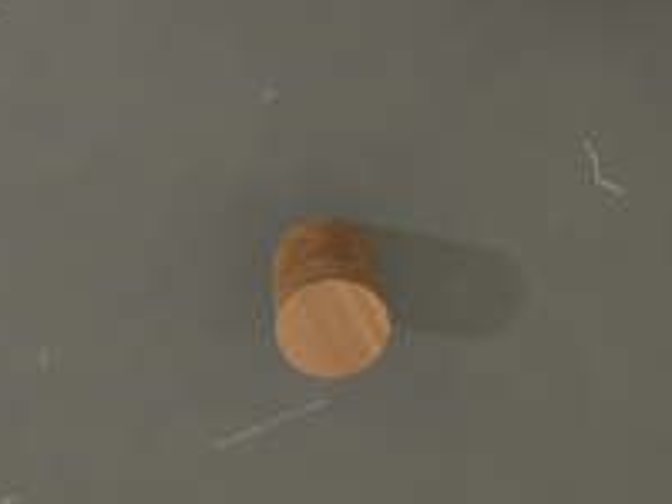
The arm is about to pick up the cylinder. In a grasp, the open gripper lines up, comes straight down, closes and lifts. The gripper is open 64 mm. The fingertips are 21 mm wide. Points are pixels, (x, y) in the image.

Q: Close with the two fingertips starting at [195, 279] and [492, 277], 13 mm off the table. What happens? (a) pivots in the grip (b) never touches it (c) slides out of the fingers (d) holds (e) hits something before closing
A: d
